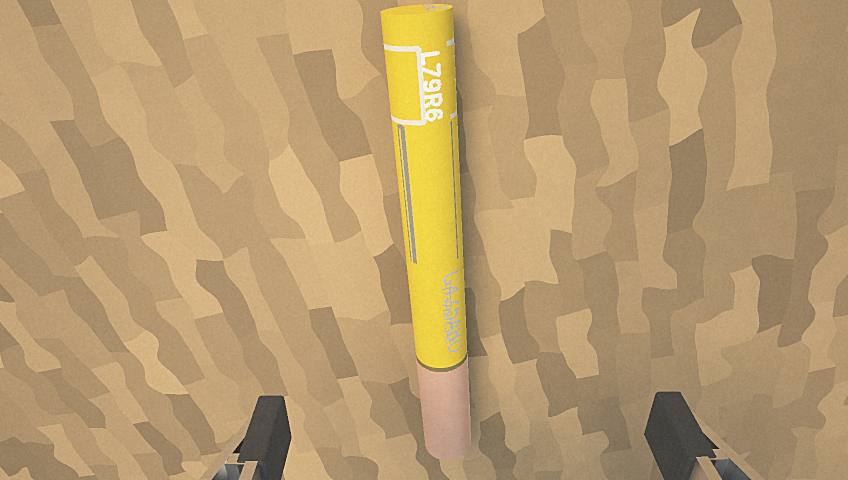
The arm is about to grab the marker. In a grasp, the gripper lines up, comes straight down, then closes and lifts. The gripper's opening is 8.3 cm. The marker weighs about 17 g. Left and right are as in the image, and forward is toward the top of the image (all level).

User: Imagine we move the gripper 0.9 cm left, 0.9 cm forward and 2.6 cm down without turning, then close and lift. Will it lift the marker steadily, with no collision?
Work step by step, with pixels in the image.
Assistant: Open fingertips: (272, 314) and (587, 311)
Their height above the table: 2.3 cm
Way in: clear.
Between the pads: nothing. They close 0.7 cm short of it.
Answer: No
